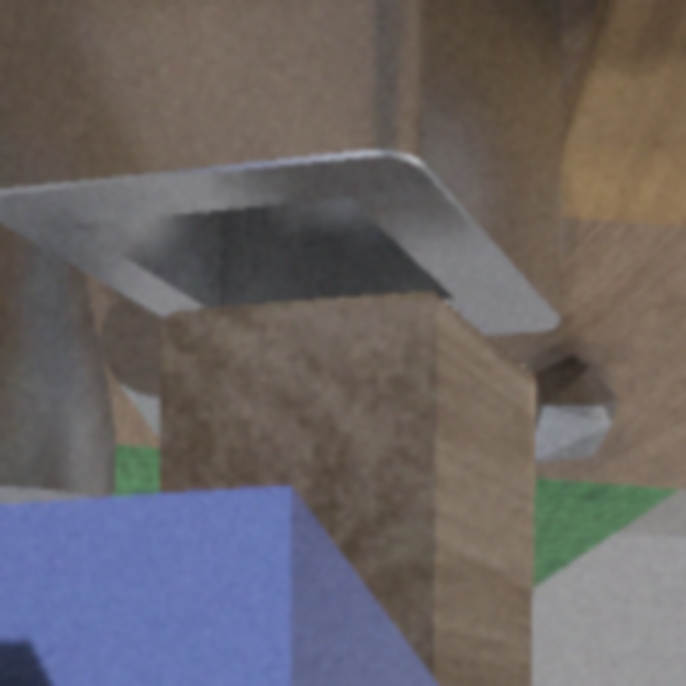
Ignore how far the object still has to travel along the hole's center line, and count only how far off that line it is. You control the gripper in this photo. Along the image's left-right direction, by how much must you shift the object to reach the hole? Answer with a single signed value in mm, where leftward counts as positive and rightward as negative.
+9.5 mm
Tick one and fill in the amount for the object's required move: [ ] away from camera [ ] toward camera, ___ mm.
Away from camera, 3.4 mm
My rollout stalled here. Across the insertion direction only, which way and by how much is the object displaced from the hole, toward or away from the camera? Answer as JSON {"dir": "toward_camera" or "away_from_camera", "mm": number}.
{"dir": "toward_camera", "mm": 3.4}
